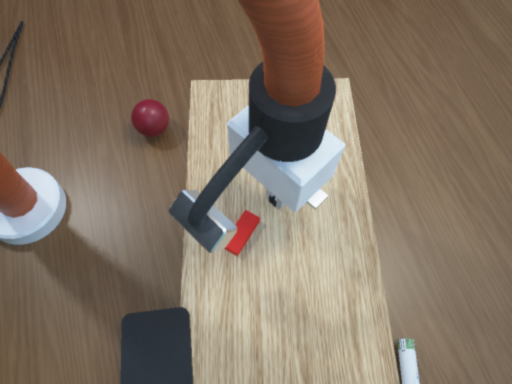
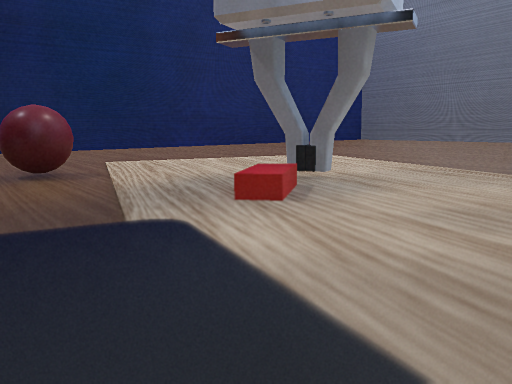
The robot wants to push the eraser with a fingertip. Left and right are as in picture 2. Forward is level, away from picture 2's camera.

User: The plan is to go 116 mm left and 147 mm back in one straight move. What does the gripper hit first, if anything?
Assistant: The eraser
